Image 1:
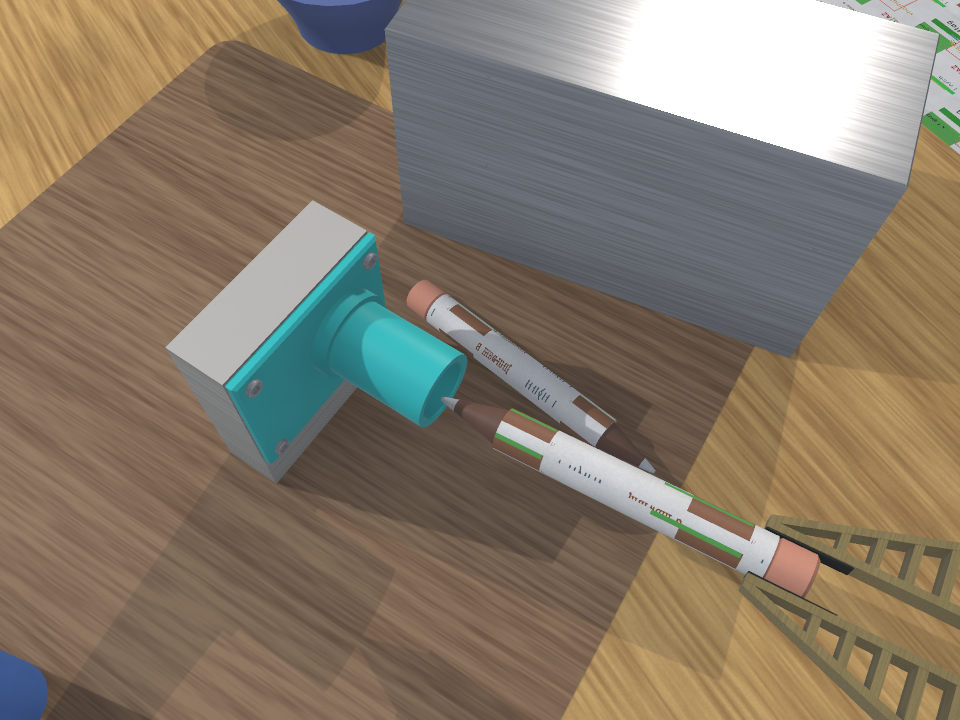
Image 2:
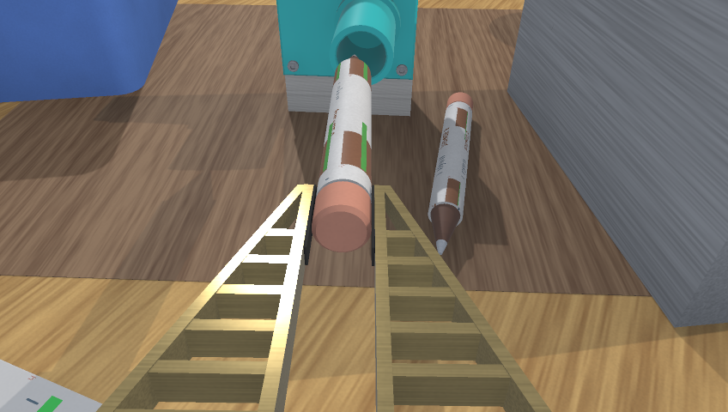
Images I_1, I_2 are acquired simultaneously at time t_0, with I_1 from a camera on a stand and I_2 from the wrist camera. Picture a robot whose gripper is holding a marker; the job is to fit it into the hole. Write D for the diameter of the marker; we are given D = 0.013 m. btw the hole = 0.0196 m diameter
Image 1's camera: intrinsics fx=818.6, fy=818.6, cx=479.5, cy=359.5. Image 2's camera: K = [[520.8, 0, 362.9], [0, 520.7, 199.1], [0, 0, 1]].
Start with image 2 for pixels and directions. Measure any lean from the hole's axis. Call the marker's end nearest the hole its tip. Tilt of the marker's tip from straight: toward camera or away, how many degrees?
Away, 5°
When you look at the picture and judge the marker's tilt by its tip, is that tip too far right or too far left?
The tip is too far left.
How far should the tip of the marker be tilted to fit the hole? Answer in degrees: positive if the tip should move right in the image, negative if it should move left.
+3°
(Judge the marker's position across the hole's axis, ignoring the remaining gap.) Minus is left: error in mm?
-3 mm
